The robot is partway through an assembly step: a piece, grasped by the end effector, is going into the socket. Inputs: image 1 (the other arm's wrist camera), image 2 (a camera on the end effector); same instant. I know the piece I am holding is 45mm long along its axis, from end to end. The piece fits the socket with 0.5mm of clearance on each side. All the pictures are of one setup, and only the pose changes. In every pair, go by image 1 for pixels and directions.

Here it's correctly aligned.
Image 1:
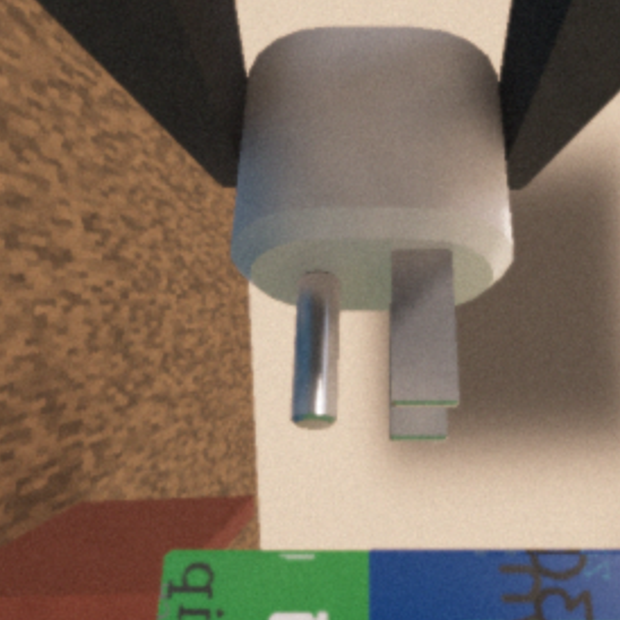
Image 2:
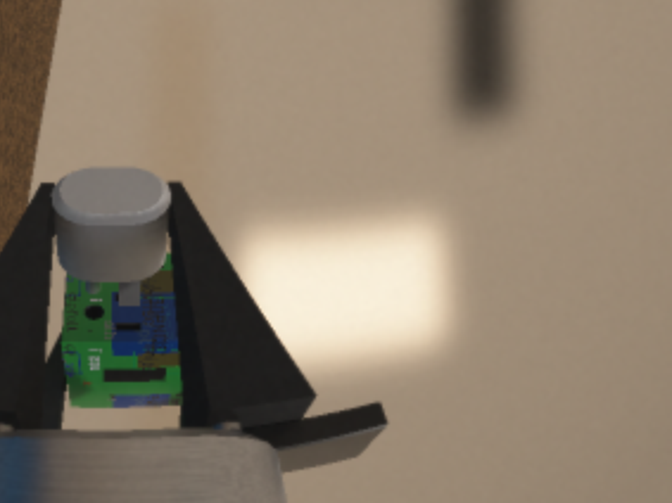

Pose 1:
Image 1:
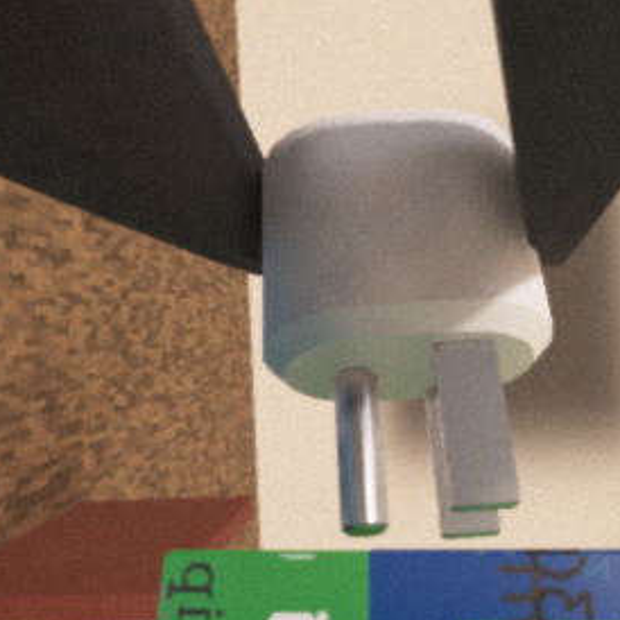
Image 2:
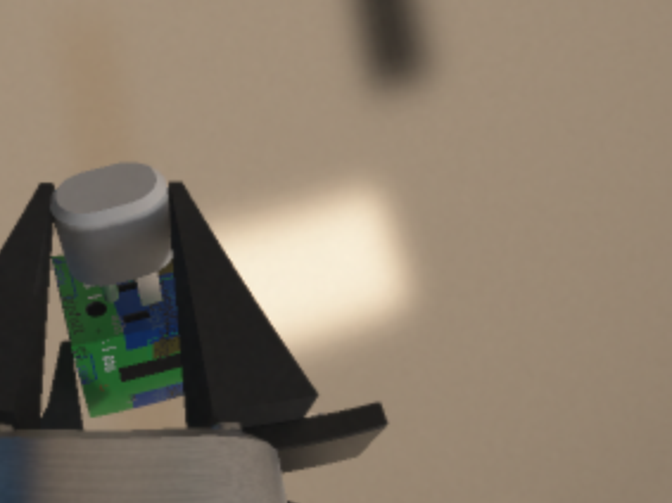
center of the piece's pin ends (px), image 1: [425, 528]
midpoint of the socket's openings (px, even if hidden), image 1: [370, 566]
